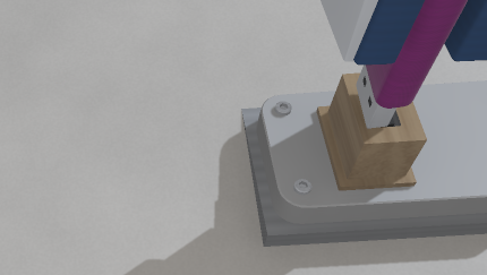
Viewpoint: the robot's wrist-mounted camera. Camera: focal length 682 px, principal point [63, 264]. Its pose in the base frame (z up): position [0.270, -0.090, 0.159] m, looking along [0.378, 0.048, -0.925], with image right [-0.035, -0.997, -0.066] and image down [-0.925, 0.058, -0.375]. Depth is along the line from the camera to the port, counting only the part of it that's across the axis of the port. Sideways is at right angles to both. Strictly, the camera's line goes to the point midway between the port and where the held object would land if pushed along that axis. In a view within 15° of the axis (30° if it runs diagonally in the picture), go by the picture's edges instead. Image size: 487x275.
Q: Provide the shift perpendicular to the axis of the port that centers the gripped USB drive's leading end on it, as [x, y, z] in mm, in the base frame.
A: [0.6, -3.2, -0.1]
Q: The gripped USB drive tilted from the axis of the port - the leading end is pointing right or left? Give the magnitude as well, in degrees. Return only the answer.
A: 0 deg
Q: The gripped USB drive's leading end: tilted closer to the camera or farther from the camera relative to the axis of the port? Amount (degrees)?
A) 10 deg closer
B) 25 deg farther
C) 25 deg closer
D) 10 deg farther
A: D
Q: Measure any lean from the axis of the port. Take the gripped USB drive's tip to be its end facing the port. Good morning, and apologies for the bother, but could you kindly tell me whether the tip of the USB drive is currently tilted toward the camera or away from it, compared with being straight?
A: Away
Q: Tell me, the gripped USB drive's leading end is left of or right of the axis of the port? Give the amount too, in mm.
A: Left, 2.4 mm
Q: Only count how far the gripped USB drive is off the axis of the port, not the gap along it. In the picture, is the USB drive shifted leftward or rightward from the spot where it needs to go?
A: It's shifted leftward.
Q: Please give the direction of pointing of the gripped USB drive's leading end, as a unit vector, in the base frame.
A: [0.01, -0.09, -1.00]
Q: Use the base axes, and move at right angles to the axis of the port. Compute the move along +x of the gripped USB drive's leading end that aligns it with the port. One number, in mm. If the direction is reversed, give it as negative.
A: 0.6
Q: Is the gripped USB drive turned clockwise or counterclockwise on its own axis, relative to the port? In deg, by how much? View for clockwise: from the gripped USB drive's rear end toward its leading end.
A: Counterclockwise, 1 deg
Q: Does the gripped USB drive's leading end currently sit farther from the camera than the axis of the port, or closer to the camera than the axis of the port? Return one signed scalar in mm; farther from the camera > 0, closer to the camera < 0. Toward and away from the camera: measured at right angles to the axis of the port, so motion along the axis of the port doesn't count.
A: -2.2
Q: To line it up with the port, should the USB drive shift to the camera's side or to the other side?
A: the other side
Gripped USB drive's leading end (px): [371, 105]
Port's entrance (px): [383, 105]
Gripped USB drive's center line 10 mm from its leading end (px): [383, 78]
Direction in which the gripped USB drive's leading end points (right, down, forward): [0.16, 0.36, 0.92]
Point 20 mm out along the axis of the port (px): [416, 36]
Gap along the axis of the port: 1.1 mm
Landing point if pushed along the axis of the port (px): [369, 108]
